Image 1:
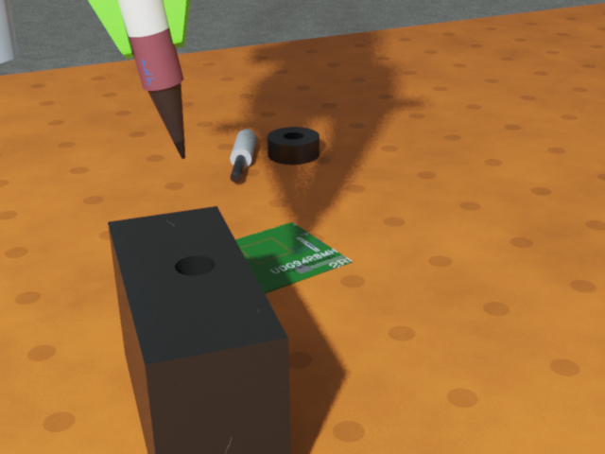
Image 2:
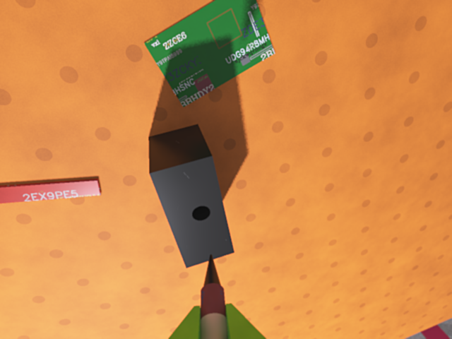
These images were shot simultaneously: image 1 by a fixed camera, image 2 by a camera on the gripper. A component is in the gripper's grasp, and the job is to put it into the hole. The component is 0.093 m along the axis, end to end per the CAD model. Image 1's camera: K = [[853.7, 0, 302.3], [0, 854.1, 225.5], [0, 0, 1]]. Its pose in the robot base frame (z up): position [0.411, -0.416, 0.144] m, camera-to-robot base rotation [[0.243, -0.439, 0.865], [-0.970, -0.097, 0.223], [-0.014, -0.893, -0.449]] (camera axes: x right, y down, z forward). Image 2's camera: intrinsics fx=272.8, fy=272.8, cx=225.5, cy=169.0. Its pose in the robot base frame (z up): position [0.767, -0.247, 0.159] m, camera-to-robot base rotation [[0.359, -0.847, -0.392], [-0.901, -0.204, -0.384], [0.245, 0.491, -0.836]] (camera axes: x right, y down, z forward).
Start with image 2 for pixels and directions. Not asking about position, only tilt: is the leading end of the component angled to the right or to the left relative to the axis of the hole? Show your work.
Leading end at [210, 255]
50 mm back along its center line: [214, 336]
If it were straight, that would be at [232, 334]
The difference has a component of 17.9 px to the left
At about 2.15 px/mm, that's 17.9 / 2.15 = 8.3 mm
Its tail end leans asin(8.3 / 50) = 10° that way, so its leading end points to the right
Answer: Right
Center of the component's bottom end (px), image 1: [183, 158]
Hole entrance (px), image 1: [194, 265]
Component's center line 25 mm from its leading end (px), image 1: [163, 85]
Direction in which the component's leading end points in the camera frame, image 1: [0.18, 0.87, 0.45]
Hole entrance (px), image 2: [201, 213]
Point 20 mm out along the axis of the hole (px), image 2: [206, 231]
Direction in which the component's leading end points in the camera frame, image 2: [-0.08, -0.50, 0.86]
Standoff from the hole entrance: 40.4 mm
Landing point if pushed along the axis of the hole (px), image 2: [200, 214]
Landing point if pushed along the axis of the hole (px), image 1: [192, 267]
